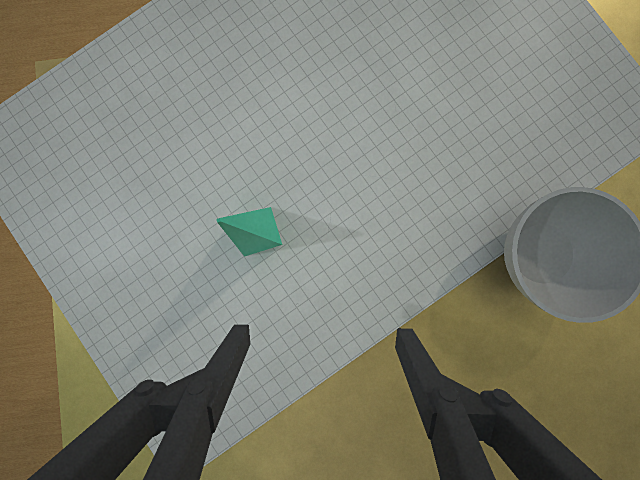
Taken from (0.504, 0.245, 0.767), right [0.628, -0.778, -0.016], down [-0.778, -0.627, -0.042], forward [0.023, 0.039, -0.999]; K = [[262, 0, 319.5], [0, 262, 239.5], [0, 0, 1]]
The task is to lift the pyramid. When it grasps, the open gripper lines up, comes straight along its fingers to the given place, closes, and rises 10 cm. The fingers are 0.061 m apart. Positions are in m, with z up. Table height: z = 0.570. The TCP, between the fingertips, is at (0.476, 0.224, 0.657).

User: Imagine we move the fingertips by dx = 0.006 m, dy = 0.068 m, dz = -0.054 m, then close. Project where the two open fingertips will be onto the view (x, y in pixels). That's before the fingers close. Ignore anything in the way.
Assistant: (197, 232) and (293, 234)

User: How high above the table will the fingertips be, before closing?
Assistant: 0.033 m

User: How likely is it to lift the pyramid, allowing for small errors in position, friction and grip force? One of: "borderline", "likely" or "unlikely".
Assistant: likely
